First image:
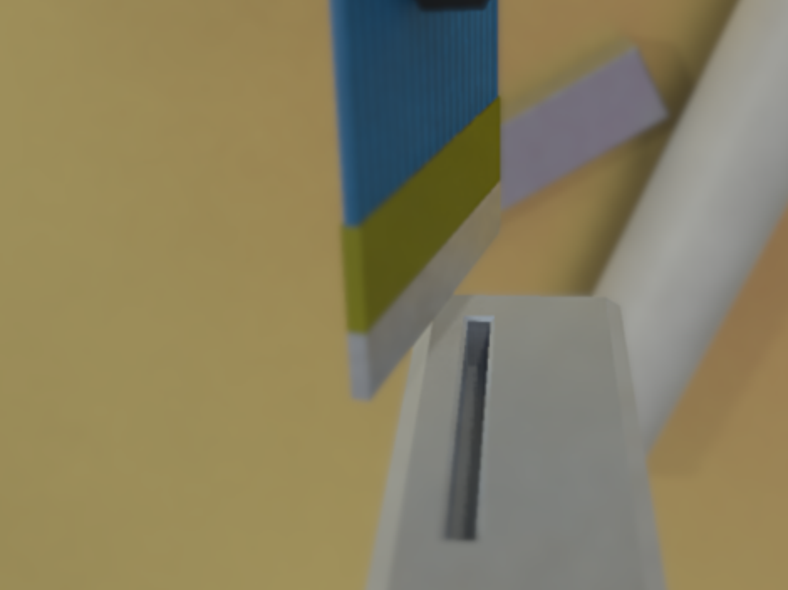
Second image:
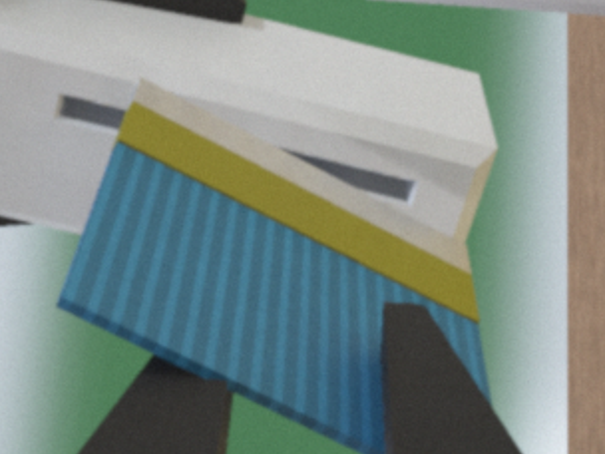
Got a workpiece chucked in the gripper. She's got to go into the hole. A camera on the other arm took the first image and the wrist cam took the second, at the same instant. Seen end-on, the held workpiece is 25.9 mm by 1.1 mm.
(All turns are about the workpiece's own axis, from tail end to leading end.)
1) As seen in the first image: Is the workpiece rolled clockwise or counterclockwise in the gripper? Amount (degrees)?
clockwise, 28 deg

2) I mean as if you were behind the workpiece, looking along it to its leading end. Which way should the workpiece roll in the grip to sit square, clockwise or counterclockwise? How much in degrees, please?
counterclockwise, 28 deg
